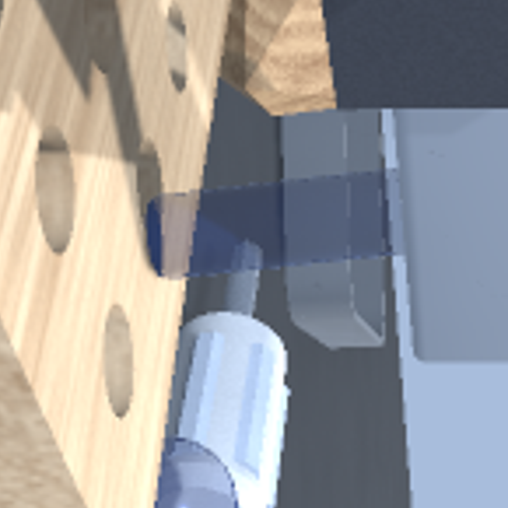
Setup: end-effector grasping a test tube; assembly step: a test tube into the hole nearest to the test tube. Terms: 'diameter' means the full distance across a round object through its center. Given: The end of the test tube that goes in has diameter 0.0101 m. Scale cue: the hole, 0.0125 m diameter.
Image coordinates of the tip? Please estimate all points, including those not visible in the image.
(154, 238)
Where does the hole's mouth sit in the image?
(150, 187)
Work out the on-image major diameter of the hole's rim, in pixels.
104 px
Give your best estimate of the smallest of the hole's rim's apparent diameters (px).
25 px
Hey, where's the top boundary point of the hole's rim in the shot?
(147, 135)
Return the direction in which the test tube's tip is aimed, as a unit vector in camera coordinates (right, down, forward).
[-0.99, 0.10, 0.04]
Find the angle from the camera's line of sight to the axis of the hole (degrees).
76.0 degrees
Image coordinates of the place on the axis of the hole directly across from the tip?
(153, 187)
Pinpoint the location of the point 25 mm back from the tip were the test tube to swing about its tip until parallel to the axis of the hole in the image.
(363, 227)
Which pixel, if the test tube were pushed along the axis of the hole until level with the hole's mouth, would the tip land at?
(151, 238)
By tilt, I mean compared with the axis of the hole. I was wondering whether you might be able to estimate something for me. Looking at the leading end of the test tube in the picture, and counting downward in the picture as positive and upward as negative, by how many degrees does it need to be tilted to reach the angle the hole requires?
-3.2°
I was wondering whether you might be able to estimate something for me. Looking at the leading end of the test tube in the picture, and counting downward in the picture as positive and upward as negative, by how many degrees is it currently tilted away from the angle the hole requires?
+3.2°
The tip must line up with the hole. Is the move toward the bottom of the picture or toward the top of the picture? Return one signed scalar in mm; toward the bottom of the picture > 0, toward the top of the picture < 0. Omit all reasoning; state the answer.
-6
